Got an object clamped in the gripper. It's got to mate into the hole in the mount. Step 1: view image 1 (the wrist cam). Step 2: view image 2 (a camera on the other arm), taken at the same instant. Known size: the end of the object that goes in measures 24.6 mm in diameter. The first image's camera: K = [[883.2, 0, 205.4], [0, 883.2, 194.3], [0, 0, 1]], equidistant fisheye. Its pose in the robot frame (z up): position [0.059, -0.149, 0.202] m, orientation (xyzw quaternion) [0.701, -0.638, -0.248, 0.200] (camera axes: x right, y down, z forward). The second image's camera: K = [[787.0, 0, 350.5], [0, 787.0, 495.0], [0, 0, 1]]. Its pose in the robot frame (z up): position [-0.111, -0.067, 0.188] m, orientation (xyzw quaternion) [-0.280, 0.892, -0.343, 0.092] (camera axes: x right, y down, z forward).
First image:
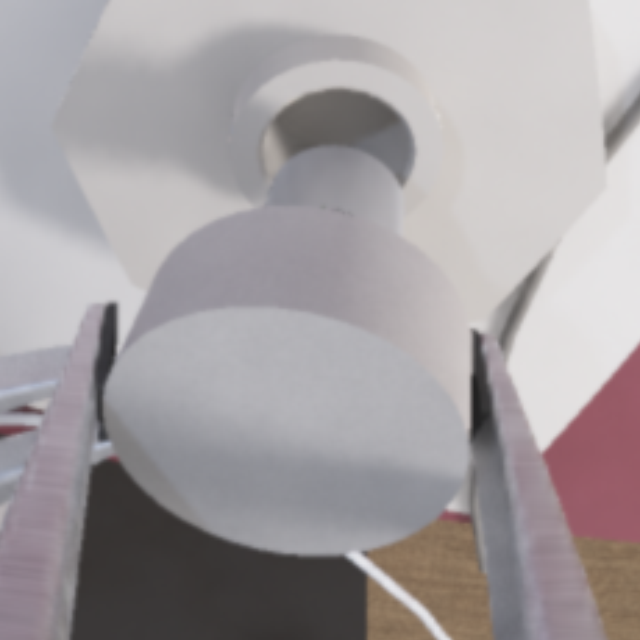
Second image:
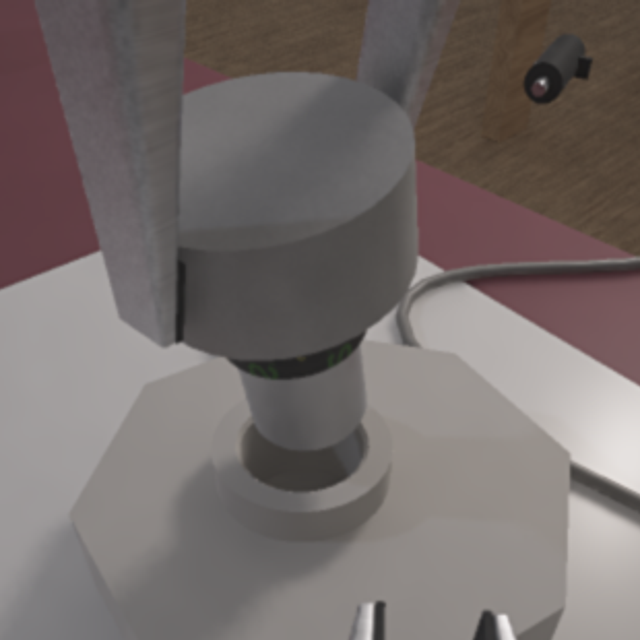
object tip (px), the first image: (337, 201)
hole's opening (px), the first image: (336, 155)
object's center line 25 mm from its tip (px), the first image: (318, 288)
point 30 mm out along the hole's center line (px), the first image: (341, 259)
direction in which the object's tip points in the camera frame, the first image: [0.24, -0.54, 0.81]
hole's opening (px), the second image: (302, 443)
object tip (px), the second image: (309, 408)
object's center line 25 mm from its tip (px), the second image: (291, 318)
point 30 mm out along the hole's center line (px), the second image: (299, 334)
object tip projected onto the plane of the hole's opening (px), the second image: (310, 446)
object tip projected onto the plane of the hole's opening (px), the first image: (335, 165)
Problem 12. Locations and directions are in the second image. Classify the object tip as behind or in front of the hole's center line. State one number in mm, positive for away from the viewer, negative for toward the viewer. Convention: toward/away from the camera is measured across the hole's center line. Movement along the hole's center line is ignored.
-1.2
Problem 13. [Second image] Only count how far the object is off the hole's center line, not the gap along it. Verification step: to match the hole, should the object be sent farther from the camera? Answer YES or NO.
YES
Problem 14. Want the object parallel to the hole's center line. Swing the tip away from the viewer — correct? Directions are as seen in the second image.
no
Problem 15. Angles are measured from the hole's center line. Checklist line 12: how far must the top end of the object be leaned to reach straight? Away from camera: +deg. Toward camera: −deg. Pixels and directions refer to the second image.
5°
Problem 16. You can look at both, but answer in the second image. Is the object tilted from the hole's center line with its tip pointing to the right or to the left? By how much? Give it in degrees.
right, 7°
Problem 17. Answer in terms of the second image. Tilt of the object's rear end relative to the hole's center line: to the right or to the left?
left
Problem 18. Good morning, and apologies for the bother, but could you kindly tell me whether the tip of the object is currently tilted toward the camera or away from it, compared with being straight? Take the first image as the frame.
Away
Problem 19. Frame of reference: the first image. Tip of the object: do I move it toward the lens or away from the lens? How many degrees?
Toward the lens, 4°
